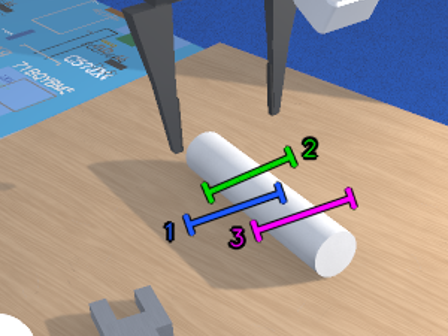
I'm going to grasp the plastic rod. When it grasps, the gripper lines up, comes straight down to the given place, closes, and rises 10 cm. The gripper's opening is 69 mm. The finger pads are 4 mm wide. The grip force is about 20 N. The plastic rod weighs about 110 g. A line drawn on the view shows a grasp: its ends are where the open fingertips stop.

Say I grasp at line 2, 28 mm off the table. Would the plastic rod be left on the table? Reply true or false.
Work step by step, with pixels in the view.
Open fingertips: [207, 192] and [290, 156]
Way in: clear.
The fingers overlap it by 4 mm from their tips.
They meet a corner or a slope.
That's too steep for friction to hold.
Answer: true
